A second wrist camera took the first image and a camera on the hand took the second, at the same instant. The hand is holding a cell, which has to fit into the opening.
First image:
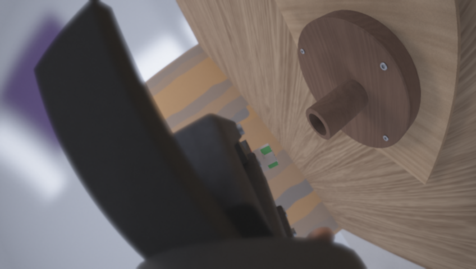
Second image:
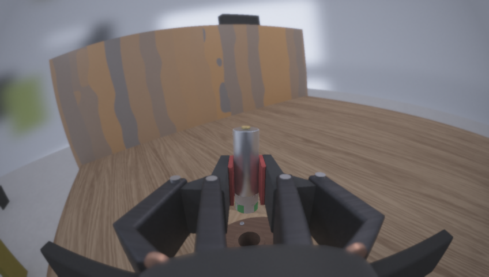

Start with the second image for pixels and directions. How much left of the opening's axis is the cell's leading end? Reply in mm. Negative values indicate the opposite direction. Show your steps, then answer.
Tip at (246, 207), opening at (249, 239)
Gap along the axis ≈ 33.2 mm
Pushed straight in, it lands at (251, 239)
Its miss has a component of 2.4 px right
Scale that way ≈ 1.36 px/mm
Offset = 2.4 / 1.36 = 1.8 mm
Answer: -1.8
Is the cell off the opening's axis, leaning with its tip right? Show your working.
Tip at (246, 207)
50 mm back along its center line: (245, 128)
If it were straight, that would be at (235, 133)
The difference has a component of 11.2 px right
At about 1.91 px/mm, that's 11.2 / 1.91 = 5.9 mm
Its back end leans asin(5.9 / 50) = 7° that way, so its tip points left
Answer: no
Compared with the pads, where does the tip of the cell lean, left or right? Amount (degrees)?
0°
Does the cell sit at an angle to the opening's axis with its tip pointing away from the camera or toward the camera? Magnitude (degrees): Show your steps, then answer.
Tip at (246, 207)
50 mm back along its center line: (245, 128)
If it were straight, that would be at (235, 133)
The difference has a component of 4.2 px away from the camera
At about 0.64 px/mm, that's 4.2 / 0.64 = 6.6 mm
Its back end leans asin(6.6 / 50) = 8° that way, so its tip points toward the camera
Answer: toward, 8°
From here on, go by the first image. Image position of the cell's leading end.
(273, 153)
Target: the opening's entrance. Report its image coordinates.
(317, 124)
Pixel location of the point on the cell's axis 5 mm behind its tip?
(266, 157)
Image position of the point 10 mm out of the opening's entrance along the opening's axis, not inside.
(305, 133)
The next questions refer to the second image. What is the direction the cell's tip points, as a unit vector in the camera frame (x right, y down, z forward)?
[0.02, 0.97, 0.25]
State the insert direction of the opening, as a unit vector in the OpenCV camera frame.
[0.12, 0.92, 0.38]
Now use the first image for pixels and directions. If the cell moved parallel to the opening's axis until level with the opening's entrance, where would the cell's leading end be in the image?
(316, 122)
